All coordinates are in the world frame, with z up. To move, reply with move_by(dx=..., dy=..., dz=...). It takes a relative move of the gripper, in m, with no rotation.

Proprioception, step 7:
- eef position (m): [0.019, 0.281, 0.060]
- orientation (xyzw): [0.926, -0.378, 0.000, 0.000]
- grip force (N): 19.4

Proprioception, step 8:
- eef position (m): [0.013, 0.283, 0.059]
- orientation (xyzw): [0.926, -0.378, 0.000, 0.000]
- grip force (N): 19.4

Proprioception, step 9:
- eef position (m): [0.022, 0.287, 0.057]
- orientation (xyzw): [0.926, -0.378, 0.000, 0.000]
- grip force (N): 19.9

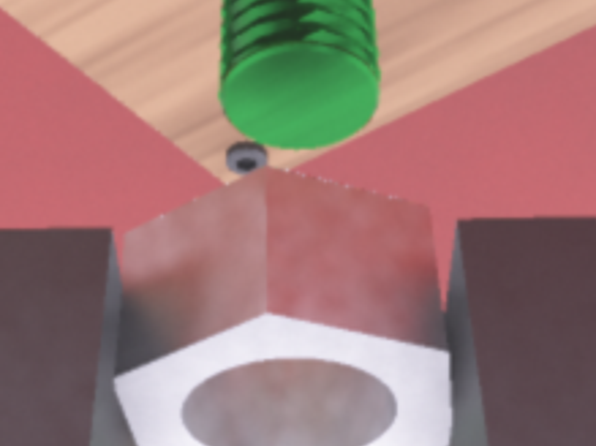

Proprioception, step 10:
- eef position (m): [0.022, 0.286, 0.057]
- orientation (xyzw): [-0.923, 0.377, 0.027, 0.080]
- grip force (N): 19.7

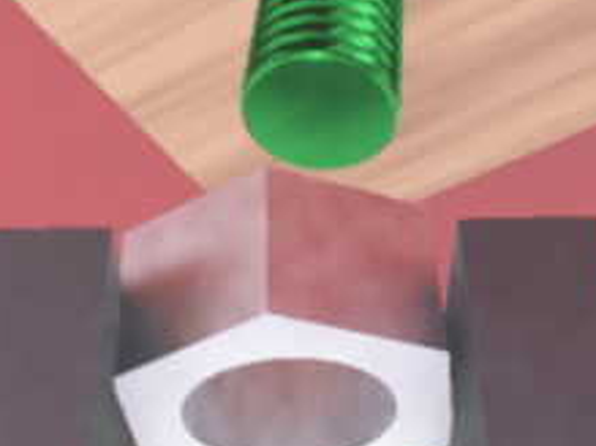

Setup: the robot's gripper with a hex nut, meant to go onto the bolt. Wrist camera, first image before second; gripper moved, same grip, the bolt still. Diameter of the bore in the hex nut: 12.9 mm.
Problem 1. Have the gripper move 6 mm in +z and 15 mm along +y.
move_by(dx=0.000, dy=0.015, dz=0.006)
